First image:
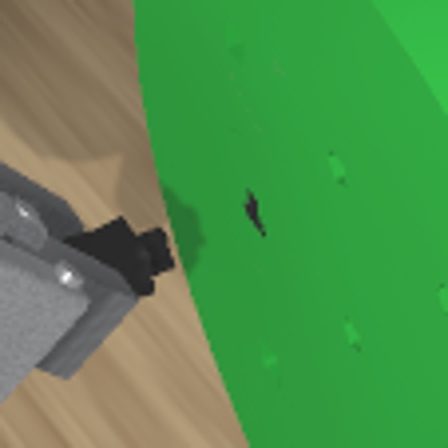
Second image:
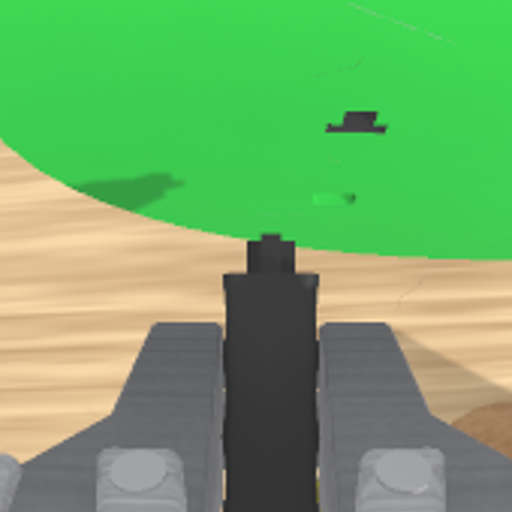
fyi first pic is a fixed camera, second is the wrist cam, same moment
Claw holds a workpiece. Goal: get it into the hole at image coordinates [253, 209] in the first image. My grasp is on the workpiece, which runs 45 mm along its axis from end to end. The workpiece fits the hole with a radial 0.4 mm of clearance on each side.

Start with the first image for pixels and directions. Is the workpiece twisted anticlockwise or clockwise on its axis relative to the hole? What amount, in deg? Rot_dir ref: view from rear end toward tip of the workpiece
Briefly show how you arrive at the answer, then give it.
Across its tip, its midline runs from (164, 230) to (168, 257)
Matched to the hole, that would run from (164, 230) to (168, 257)
So it's rolled about 0°
Answer: 0°
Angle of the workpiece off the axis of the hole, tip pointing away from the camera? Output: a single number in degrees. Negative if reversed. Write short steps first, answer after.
If it were straight, the workpiece would be seen about 75° from end-on
It's seen about 75° from end-on
Its rear end leans 75 - 75 = 0°
Answer: 0
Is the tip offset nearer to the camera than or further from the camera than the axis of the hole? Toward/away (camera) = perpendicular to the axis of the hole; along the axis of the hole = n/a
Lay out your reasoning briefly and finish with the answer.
The first image: tip at (166, 243), hole at (253, 209)
The second image: tip at (270, 238), hole at (358, 122)
Let g be the gap along the axis, d the offset away from the first image's camera, and s the offset downward in the first image
s ≈ 0.0 mm
In the first image it looks 14.1 mm out along the axis: 0.96 g + 0.28 d = 14.1
In the second image it looks -10.4 mm across the axis (right is positive): -0.79 d + 0.61 s = -10.4
Solving: g = 10.8 mm, d = 13.2 mm
Answer: further
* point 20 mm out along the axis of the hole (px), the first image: (131, 257)
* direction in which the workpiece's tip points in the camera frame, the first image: [0.81, -0.36, 0.46]
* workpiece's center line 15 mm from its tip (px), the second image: (270, 369)
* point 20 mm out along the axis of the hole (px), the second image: (362, 308)
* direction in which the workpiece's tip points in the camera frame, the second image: [0.00, -1.00, 0.08]
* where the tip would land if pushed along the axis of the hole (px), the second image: (270, 148)
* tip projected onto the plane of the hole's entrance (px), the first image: (230, 218)
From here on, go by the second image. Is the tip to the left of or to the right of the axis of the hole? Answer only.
left
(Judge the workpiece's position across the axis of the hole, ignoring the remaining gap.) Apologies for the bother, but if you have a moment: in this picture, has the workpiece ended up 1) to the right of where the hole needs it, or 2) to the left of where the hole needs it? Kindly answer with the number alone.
2
